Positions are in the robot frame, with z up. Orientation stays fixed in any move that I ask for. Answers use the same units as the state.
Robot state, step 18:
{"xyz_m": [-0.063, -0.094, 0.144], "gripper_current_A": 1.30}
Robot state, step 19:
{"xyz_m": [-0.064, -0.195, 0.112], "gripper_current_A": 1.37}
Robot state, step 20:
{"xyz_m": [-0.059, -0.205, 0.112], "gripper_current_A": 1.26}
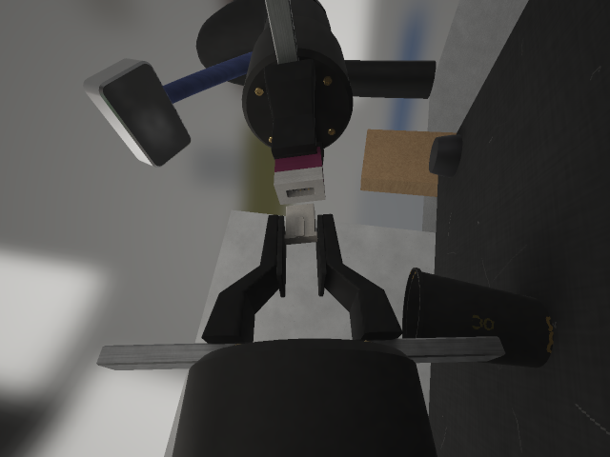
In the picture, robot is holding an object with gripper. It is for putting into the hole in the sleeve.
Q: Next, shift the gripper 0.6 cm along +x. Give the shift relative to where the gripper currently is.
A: [0.006, 0.000, 0.000]
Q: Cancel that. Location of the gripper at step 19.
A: [-0.064, -0.195, 0.112]
